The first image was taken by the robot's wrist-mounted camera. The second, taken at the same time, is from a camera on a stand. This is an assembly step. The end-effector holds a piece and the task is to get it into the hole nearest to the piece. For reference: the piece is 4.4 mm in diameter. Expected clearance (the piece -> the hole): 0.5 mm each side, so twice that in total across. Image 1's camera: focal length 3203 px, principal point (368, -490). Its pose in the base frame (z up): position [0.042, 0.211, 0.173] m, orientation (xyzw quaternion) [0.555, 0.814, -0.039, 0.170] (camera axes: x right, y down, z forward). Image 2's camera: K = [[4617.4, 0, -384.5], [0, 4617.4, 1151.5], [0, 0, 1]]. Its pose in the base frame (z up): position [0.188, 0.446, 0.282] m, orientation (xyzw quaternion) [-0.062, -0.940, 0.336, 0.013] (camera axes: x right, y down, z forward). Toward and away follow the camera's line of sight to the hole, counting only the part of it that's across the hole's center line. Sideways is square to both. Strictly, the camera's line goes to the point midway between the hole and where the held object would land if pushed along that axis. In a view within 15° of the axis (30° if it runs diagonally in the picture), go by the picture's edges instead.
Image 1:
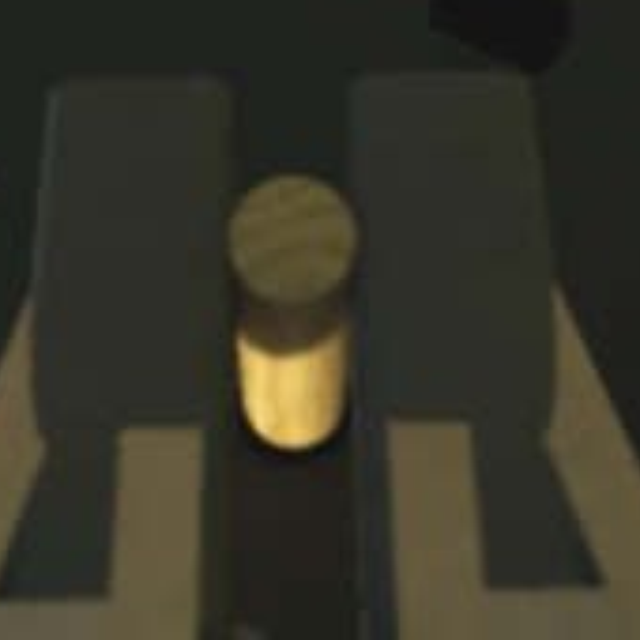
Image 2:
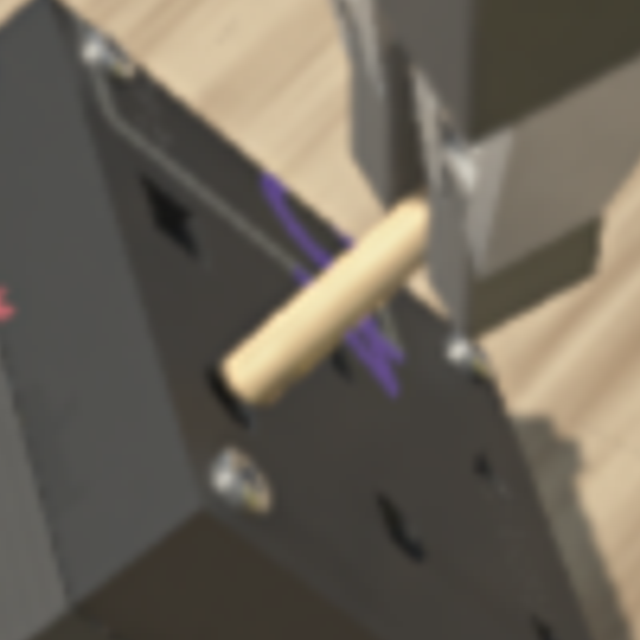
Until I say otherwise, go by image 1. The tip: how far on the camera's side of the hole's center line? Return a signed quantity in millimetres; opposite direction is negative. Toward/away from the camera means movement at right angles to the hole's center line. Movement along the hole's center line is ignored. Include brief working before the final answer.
Image 1: tip at (294, 395), hole at (293, 399)
Image 2: tip at (248, 382), hole at (231, 398)
Let g be the gap along the axis, d the offset away from image 1's camera, and s the offset to the right in image 1
s ≈ 0.1 mm
In image 1 it looks 0.2 mm out along the axis: 0.33 g + 0.94 d = 0.2
In image 2 it looks 1.8 mm out along the axis: 0.95 g + 0.28 d - 0.11 s = 1.8
Solving: g = 2.1 mm, d = -0.5 mm
Answer: 0.5
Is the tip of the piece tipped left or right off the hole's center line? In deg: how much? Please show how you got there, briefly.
Tip at (294, 395)
30 mm back along its center line: (292, 248)
If it were straight, that would be at (291, 106)
The difference has a component of 0.4 px left
At about 28.03 px/mm, that's 0.4 / 28.03 = 0.0 mm
Its rear end leans asin(0.0 / 30) = 0° that way
Answer: 0 deg
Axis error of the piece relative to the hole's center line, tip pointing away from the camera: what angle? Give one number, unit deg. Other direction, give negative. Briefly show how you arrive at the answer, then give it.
Tip at (294, 395)
30 mm back along its center line: (292, 248)
If it were straight, that would be at (291, 106)
The difference has a component of 136.8 px closer to the camera
At about 26.29 px/mm, that's 136.8 / 26.29 = 5.2 mm
Its rear end leans asin(5.2 / 30) = 10° that way, so its tip points farther from the camera
Answer: 10
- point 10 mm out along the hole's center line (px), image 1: (292, 316)
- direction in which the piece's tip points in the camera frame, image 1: [-0.02, 0.42, 0.91]
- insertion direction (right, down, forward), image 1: [-0.01, 0.57, 0.82]
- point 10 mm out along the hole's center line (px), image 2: (333, 318)
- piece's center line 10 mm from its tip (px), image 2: (340, 300)
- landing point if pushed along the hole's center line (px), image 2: (228, 398)
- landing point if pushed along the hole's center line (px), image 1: (294, 411)
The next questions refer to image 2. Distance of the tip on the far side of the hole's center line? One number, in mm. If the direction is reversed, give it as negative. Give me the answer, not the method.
-0.5
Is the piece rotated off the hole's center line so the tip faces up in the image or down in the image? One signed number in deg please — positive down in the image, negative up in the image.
4
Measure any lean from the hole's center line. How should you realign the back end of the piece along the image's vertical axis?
Tilt it down
